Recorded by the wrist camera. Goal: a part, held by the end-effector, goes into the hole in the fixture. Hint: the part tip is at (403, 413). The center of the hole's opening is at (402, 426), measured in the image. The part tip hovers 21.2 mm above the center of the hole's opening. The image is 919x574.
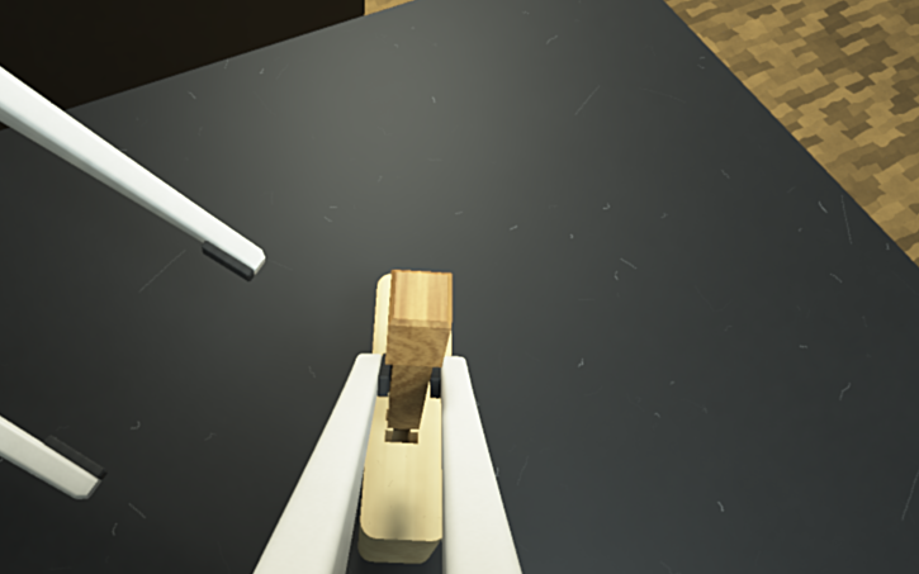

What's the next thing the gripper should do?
Shift the part 2.9 mm further from the camera. Then guide it straight in.
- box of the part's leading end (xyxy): [388, 399, 418, 428]
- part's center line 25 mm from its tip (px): (408, 379)
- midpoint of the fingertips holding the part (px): (411, 363)
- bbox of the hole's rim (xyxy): [384, 409, 419, 443]
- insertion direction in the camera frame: [-0.10, 0.51, 0.86]
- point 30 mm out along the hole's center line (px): (409, 393)
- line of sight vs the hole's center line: 17°
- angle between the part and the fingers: 44°
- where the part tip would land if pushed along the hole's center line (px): (398, 435)
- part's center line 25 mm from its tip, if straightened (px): (410, 382)
